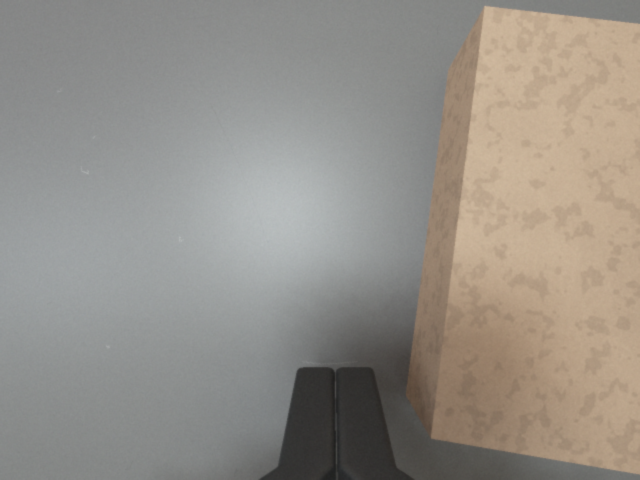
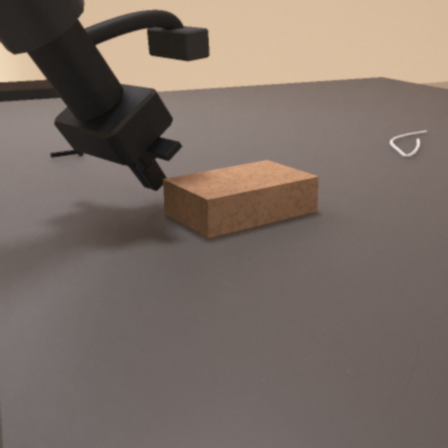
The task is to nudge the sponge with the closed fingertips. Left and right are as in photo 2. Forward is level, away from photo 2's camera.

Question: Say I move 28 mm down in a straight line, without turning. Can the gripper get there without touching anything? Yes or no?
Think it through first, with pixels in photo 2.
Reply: Path of the gripper's tip: (155, 182) to (157, 214)
Height above the table: 21 mm to -8 mm
After 16 mm, a finger hits the table at (149, 206).
Answer: No
